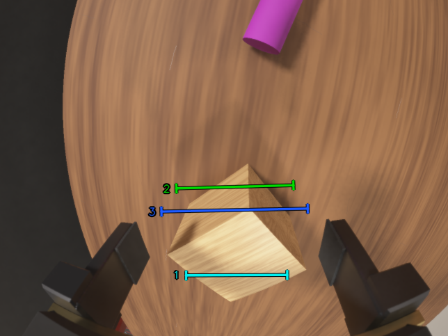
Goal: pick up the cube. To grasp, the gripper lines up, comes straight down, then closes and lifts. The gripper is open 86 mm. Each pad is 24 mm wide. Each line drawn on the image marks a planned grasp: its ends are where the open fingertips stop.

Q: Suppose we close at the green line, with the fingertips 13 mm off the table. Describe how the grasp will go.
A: It slips out as the fingers close.
